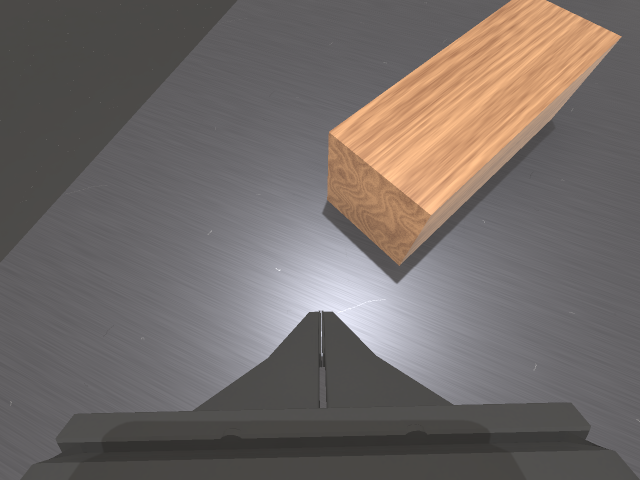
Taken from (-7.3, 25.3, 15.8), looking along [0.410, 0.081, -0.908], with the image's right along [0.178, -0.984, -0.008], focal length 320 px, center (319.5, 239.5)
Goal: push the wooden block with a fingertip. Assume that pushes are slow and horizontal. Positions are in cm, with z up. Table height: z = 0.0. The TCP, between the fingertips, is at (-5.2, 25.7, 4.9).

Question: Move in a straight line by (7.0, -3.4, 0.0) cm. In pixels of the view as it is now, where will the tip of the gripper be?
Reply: (428, 166)

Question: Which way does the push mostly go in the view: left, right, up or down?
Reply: up

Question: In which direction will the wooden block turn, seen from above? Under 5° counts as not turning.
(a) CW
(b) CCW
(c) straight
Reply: c
